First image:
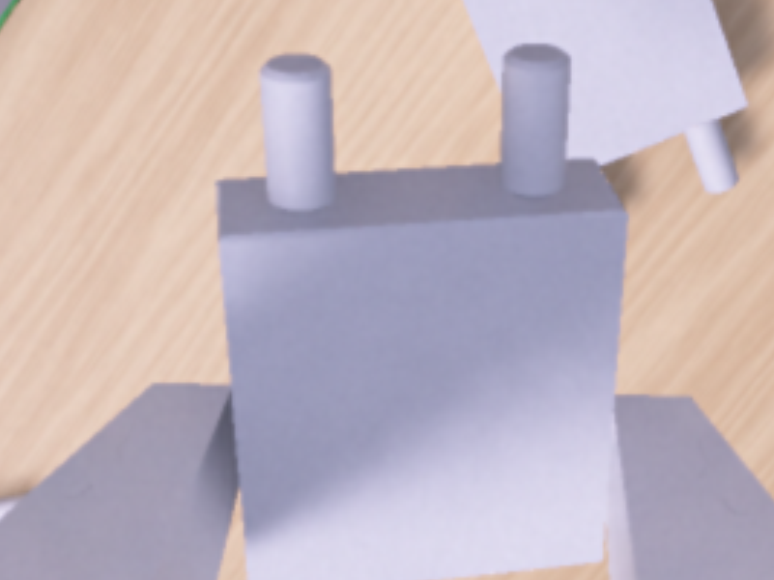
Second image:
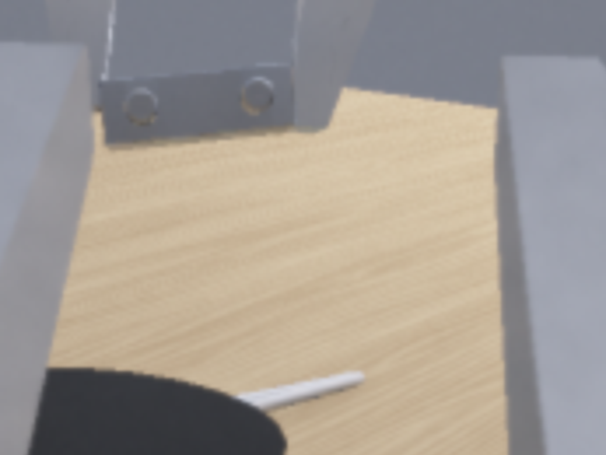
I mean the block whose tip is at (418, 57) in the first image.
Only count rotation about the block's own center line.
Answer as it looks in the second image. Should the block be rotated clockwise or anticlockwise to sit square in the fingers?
Clockwise
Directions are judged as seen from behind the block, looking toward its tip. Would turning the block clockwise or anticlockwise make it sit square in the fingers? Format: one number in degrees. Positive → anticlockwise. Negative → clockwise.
12
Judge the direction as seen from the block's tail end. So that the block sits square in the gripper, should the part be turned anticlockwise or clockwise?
Anticlockwise
